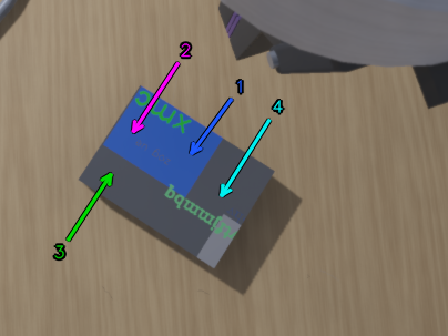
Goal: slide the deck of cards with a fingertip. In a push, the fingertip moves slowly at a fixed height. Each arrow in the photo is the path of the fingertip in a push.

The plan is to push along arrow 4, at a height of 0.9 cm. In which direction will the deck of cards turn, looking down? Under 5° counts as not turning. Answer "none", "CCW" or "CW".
CW
